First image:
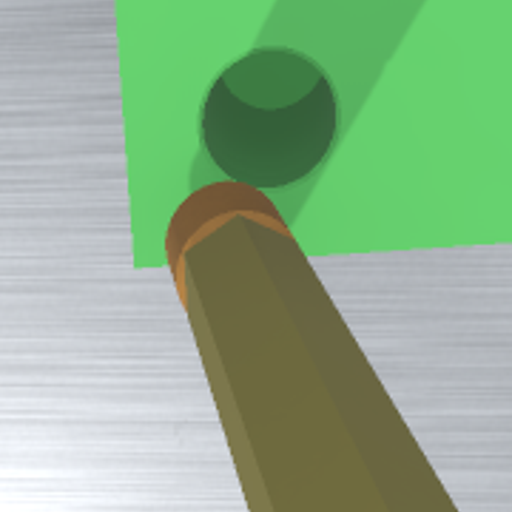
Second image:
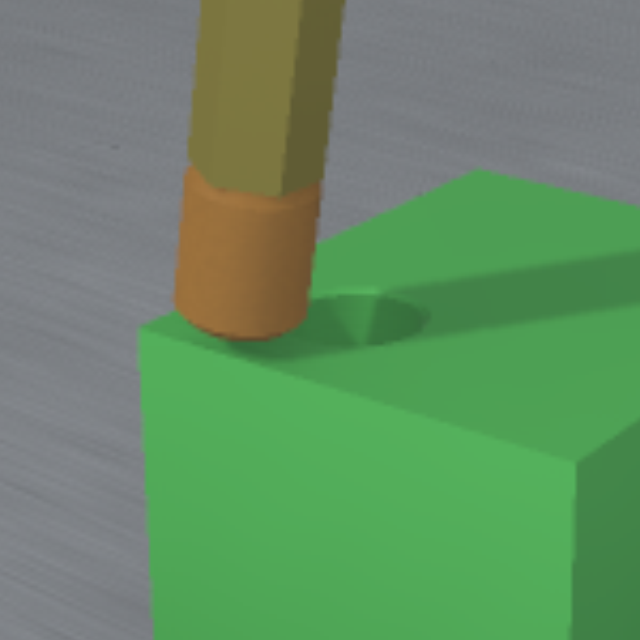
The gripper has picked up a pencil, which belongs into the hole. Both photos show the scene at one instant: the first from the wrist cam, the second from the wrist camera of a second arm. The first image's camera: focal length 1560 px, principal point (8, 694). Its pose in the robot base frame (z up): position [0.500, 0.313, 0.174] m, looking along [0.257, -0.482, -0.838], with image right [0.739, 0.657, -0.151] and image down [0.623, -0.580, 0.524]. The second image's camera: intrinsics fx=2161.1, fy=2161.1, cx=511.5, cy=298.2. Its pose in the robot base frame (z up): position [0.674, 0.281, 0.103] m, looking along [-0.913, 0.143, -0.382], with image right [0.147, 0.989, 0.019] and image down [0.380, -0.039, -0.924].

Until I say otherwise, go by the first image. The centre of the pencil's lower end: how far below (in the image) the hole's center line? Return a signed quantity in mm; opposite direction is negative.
9
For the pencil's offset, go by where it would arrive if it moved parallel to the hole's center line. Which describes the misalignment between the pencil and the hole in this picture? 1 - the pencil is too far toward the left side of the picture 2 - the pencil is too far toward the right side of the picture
1
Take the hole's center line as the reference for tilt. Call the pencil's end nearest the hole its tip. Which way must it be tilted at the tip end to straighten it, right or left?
right
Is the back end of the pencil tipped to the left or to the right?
right
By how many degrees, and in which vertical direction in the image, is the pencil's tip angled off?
2° down
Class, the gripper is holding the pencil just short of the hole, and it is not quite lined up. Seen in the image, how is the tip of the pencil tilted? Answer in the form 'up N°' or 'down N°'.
down 2°
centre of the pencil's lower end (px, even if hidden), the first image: (223, 238)
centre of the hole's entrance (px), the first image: (268, 121)
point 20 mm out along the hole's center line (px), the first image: (265, 181)
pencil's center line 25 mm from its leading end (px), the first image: (262, 327)
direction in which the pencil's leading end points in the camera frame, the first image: [0.01, -0.51, 0.86]
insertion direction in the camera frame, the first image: [0.15, -0.52, 0.84]
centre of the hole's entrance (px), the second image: (354, 316)
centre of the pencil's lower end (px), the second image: (239, 316)
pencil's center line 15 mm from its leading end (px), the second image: (258, 133)
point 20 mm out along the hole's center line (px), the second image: (351, 68)
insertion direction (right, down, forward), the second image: [-0.02, 0.92, 0.38]
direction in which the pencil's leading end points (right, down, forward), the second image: [-0.15, 0.88, 0.44]
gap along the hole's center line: 2 mm
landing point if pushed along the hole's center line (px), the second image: (240, 341)
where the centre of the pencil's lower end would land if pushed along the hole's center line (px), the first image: (224, 232)
